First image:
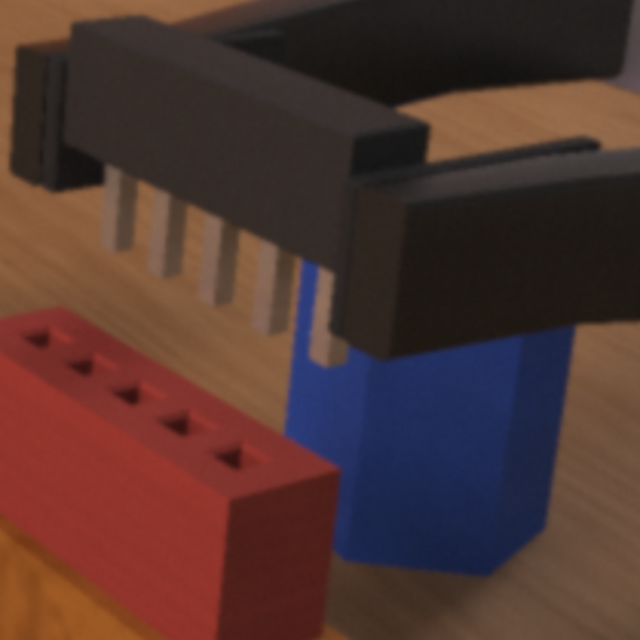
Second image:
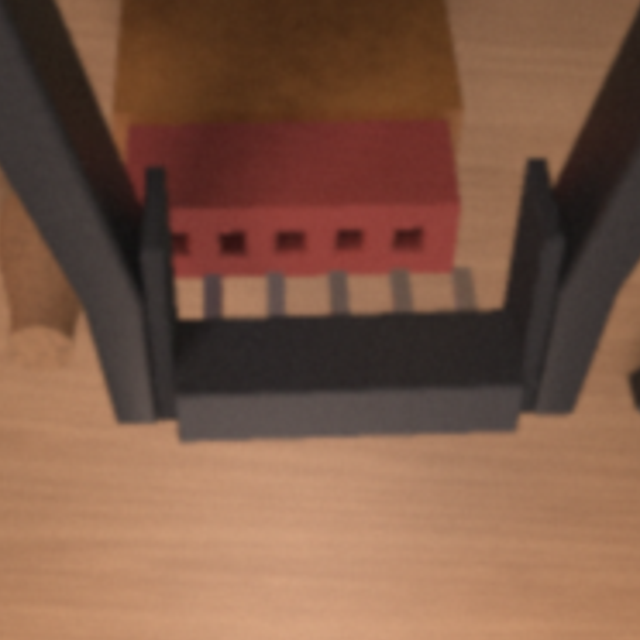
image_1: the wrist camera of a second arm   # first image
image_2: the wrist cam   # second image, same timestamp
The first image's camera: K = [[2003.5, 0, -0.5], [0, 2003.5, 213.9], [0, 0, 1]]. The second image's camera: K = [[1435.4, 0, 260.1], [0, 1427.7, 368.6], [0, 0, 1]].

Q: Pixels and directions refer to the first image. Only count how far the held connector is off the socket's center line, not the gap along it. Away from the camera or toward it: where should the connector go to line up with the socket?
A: Away from it
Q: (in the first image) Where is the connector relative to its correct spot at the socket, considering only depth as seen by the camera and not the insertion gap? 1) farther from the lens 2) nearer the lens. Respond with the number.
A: 2
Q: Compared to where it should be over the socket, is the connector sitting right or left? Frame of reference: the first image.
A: right
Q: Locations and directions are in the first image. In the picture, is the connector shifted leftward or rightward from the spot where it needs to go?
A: It's shifted rightward.
